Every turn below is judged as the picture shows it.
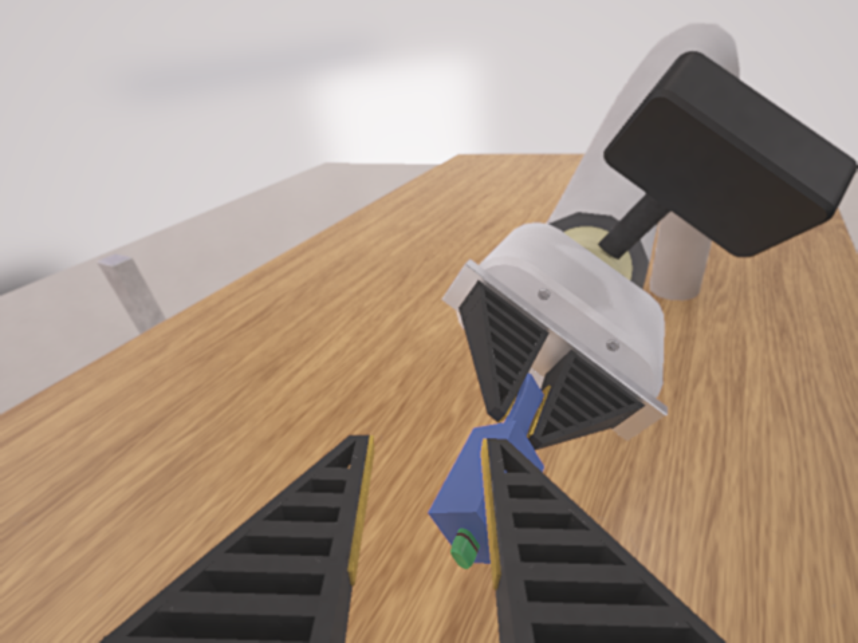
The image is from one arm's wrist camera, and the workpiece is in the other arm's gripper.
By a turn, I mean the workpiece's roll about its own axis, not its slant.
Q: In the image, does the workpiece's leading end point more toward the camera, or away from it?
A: toward
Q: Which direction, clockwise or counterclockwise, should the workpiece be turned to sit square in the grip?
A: counterclockwise
